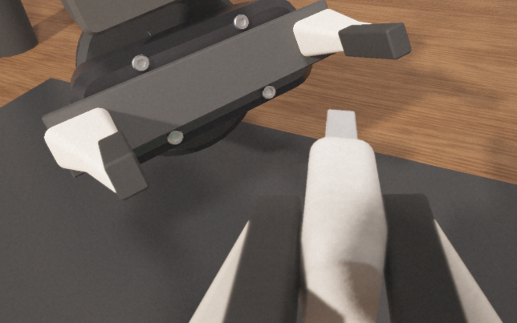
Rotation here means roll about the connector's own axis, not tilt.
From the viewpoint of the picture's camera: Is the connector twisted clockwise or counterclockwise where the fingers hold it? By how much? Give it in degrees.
6° clockwise
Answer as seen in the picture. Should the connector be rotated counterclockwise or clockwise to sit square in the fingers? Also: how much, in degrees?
6° counterclockwise
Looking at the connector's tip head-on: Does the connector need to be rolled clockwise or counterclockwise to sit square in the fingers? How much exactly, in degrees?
6° clockwise
